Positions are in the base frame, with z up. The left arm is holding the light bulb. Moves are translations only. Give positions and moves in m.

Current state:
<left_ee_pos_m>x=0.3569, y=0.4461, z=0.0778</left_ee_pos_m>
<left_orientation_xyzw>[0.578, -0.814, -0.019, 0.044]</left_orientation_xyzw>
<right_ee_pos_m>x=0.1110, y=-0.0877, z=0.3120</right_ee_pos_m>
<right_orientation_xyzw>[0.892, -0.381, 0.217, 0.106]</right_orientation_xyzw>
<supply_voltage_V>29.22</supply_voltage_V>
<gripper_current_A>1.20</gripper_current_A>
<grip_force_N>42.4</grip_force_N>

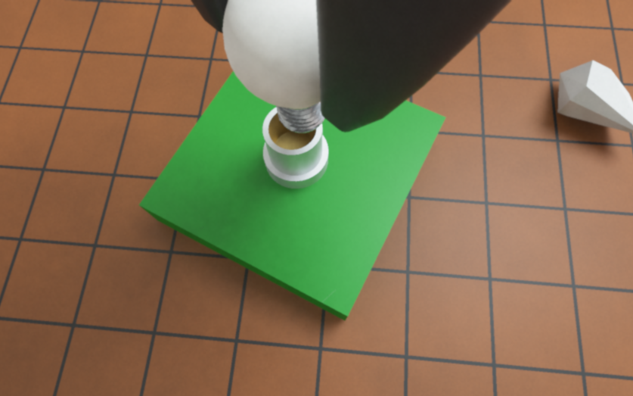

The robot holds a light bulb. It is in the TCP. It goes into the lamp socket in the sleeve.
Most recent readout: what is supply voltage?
29.22 V
